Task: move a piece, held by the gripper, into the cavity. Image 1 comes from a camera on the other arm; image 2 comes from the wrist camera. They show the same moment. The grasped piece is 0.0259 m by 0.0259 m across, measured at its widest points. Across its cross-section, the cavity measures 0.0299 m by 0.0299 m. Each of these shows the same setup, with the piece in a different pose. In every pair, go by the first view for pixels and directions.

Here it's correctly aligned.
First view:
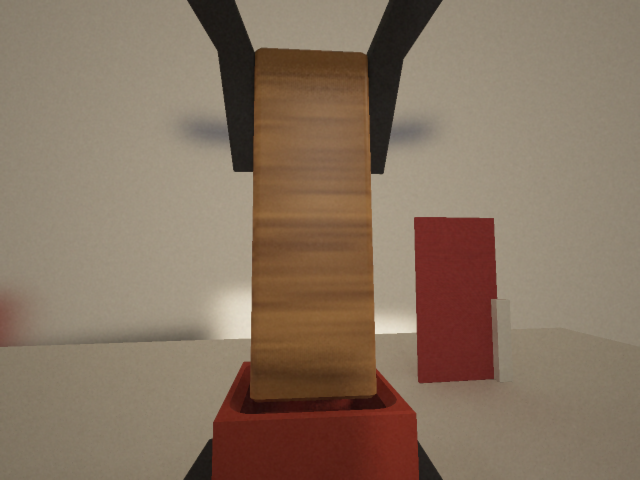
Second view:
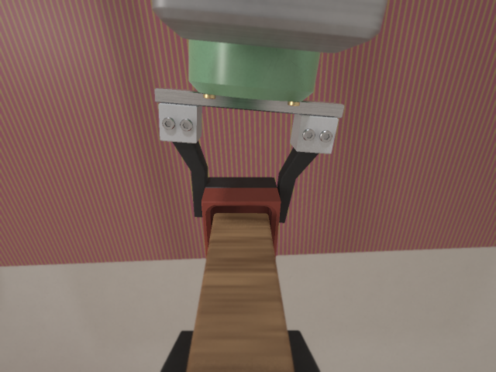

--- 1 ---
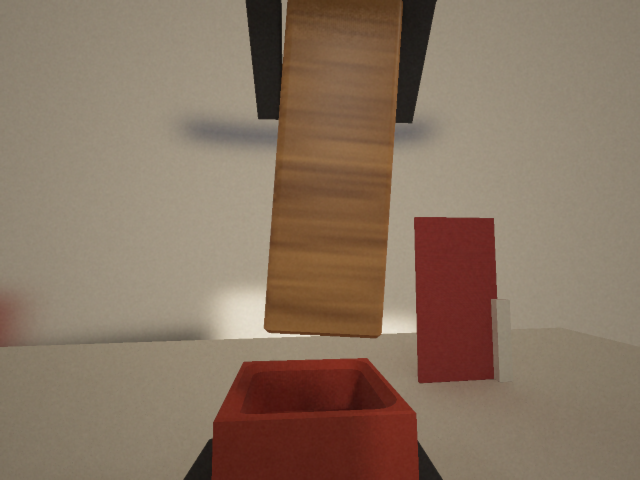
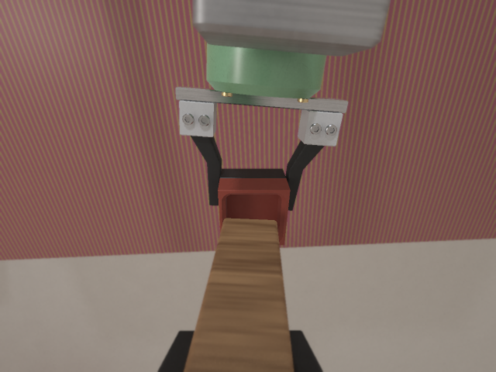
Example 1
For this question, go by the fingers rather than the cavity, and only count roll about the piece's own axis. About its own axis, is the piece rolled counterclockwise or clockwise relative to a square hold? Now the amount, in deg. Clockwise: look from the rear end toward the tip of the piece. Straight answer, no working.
0°
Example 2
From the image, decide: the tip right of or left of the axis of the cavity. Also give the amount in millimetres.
Right, 2.1 mm
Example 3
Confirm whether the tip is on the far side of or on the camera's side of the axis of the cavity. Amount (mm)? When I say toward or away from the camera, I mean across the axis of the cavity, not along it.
Far side, 3.2 mm
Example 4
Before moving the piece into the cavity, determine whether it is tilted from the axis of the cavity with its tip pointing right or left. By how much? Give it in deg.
Left, 4°
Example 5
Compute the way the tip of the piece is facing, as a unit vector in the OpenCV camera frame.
[-0.07, 1.00, -0.02]

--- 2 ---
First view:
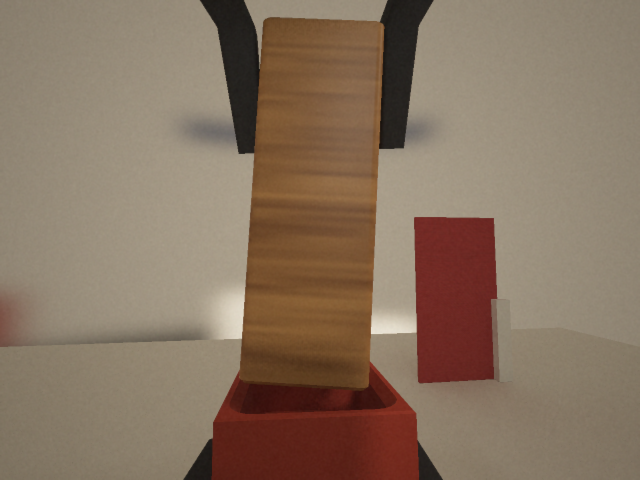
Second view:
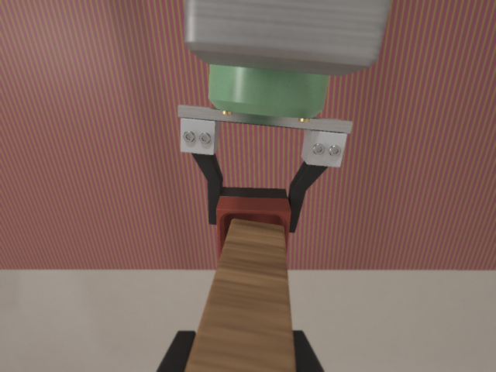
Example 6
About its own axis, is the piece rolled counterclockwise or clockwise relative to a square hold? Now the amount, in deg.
Clockwise, 6°
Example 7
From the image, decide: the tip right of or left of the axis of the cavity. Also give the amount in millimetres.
Left, 1.1 mm
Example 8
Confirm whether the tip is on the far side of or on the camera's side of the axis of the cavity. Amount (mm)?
Camera's side, 1.8 mm
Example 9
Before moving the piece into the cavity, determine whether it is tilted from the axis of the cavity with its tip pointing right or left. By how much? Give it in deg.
Left, 3°
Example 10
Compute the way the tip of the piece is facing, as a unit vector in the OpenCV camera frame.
[-0.05, 1.00, -0.06]

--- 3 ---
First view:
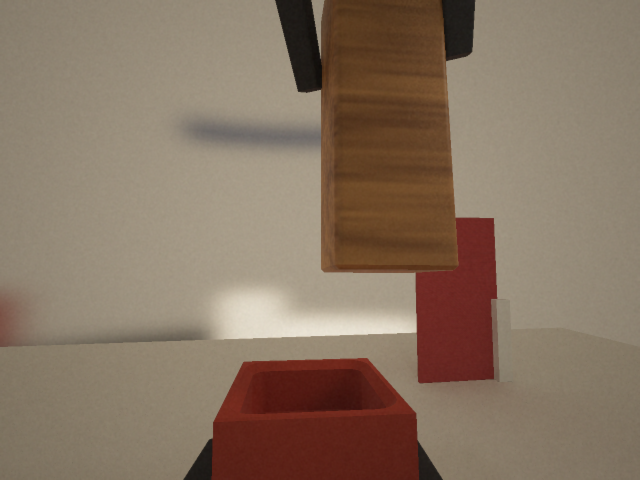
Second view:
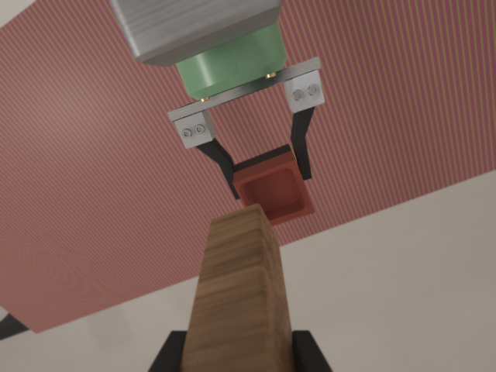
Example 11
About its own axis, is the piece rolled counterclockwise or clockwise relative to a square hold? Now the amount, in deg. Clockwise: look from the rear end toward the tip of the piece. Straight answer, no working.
Counterclockwise, 25°
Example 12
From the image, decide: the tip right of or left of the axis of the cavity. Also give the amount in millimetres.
Right, 17.1 mm
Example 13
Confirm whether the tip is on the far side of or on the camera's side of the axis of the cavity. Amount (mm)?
Camera's side, 1.4 mm
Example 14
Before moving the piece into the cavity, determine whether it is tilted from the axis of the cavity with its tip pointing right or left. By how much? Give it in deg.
0°
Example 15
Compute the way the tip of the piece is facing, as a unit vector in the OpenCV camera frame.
[0.00, 0.99, -0.14]

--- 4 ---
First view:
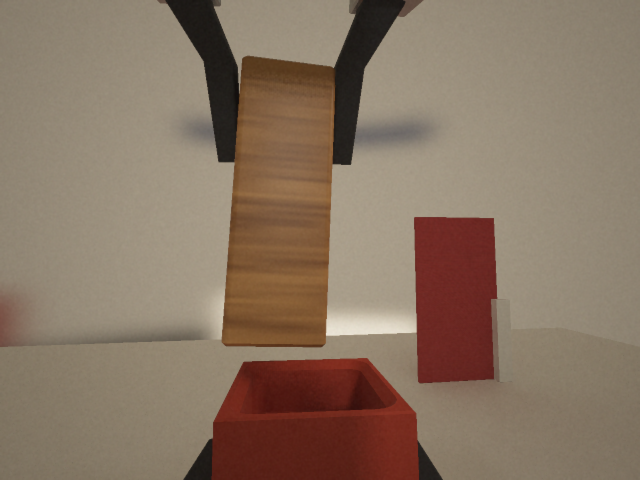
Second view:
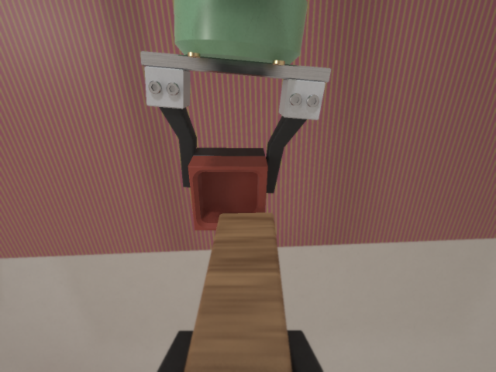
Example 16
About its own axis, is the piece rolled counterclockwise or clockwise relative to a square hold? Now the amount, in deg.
Counterclockwise, 4°
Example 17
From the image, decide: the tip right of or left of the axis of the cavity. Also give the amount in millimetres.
Left, 9.5 mm
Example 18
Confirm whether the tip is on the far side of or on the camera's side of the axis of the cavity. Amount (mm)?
Far side, 14.4 mm
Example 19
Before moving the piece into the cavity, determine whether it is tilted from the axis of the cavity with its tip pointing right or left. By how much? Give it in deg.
Left, 3°
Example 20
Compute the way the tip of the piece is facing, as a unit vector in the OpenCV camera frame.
[-0.04, 0.99, -0.12]
